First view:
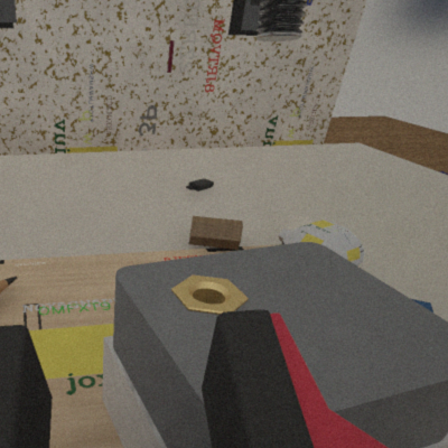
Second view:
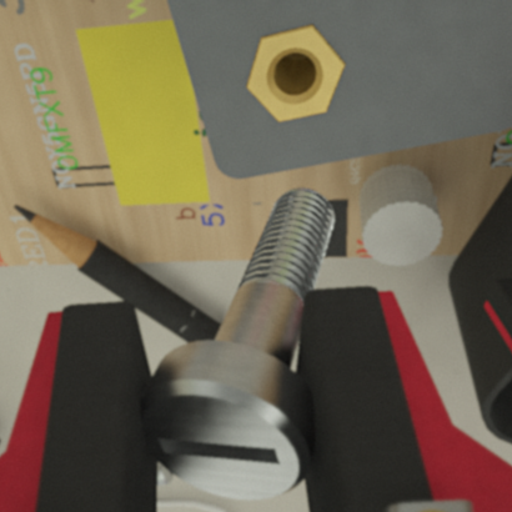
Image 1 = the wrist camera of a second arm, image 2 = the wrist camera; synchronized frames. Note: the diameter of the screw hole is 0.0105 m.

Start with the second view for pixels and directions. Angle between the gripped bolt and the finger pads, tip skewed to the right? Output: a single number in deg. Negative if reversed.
19
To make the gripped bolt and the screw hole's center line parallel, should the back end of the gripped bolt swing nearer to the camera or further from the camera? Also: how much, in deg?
Nearer, 1°
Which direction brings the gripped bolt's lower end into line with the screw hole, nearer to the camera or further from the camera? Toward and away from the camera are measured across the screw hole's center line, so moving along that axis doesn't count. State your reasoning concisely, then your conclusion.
The second view: tip at (303, 214), screw hole at (294, 76)
The first view: tip at (278, 38), screw hole at (209, 292)
Let g be the gap along the axis, d the offset away from the second view's camera, and s the offset to the right in the second view
s ≈ 3.4 mm
In the second view it looks 19.9 mm out along the axis: 0.34 g + 0.94 d - 0.03 s = 19.9
In the first view it looks 57.4 mm out along the axis: 0.86 g - 0.18 d - 0.47 s = 57.4
Solving: g = 67.9 mm, d = -3.3 mm
Final answer: Further
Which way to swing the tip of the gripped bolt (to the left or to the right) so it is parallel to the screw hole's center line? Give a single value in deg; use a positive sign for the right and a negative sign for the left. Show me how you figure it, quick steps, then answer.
Tip at (303, 214)
30 mm back along its center line: (256, 344)
If it were straight, that would be at (298, 347)
The difference has a component of 42.8 px to the left
At about 8.32 px/mm, that's 42.8 / 8.32 = 5.1 mm
Its back end leans asin(5.1 / 30) = 10° that way, so its tip points to the right
Final answer: -10
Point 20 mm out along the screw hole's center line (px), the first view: (221, 234)
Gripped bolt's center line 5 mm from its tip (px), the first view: (282, 10)
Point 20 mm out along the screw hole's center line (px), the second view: (291, 110)
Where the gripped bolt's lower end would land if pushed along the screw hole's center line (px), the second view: (309, 63)
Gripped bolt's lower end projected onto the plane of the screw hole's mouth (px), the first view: (222, 298)
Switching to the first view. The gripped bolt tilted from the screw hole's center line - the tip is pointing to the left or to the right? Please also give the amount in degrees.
Right, 4°
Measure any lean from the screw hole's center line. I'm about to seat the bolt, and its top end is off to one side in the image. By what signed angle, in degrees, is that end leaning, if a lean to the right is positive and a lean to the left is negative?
-4°
